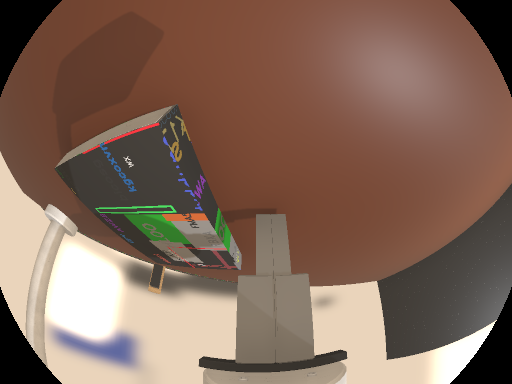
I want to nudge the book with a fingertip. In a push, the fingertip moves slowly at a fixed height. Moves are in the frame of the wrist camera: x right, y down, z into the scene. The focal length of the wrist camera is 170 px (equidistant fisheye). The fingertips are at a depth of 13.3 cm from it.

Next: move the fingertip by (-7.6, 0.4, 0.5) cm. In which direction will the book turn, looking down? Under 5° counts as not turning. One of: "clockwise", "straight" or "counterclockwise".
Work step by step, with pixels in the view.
The push goes from (270, 216) to (181, 219).
In the view, it goes mostly left.
The center of mass is at (157, 225). Projected to the push's height, it's at (158, 221).
The push's line passes through the center of mass.
Pushing left, through the center of mass, slides it with almost no turn.
Answer: straight

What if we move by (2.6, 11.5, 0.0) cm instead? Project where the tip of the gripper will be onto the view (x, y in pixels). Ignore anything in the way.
(292, 324)

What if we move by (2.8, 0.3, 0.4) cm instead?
(302, 219)
